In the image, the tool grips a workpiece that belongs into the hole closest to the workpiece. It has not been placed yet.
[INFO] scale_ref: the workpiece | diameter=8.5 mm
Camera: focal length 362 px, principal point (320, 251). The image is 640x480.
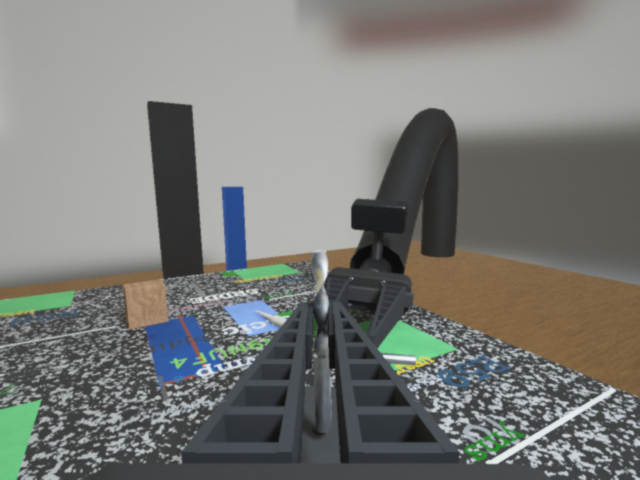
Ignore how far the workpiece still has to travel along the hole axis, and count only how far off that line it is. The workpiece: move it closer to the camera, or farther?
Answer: Farther
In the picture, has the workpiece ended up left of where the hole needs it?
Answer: No
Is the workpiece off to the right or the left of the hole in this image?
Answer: The right
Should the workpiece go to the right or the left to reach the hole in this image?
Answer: The left
